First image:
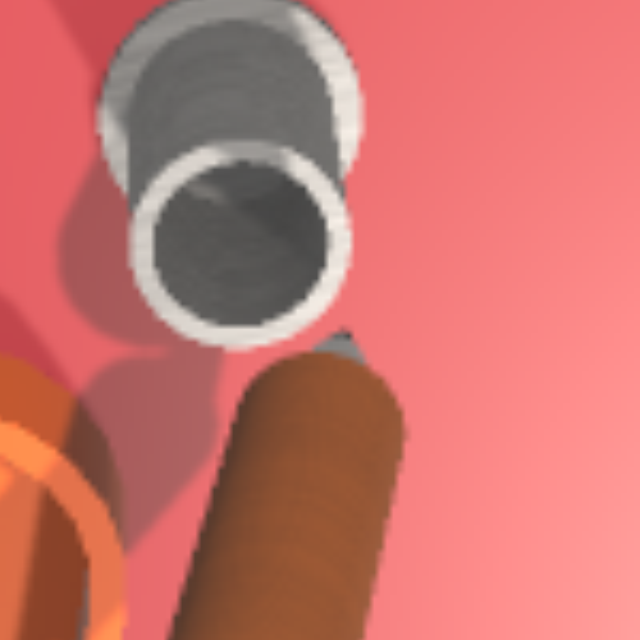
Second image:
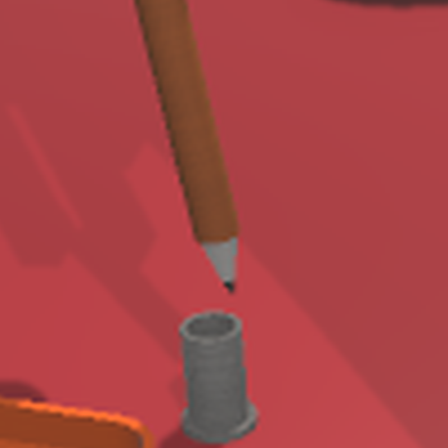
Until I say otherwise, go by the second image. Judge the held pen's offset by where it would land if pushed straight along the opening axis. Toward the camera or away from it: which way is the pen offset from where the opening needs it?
Toward

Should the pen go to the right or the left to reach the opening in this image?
The left

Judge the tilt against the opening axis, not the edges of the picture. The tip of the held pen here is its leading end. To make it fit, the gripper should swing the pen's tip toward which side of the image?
Left

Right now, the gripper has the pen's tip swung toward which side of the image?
Right

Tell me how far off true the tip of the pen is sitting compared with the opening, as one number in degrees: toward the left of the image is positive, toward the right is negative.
-8°

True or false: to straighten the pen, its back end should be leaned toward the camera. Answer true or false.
true

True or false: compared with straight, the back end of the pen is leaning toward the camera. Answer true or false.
false

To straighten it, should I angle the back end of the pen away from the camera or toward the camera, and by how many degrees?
Toward the camera, 2 degrees
